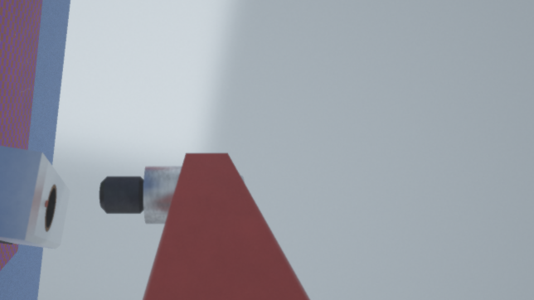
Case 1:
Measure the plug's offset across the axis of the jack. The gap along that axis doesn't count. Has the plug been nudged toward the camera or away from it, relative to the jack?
Away from it
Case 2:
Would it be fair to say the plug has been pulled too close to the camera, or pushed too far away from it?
pushed
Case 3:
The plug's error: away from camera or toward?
Away from the camera.
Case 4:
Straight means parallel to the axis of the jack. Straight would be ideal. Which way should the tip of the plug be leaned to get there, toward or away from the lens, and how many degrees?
Toward the lens, 6°
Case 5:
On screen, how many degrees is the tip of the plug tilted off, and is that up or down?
8°, down
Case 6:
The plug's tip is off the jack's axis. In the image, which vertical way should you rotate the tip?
Up
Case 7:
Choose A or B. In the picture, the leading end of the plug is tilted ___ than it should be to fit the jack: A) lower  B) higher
A
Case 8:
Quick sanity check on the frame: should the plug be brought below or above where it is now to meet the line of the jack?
Below
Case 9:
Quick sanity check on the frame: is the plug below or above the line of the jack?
Above
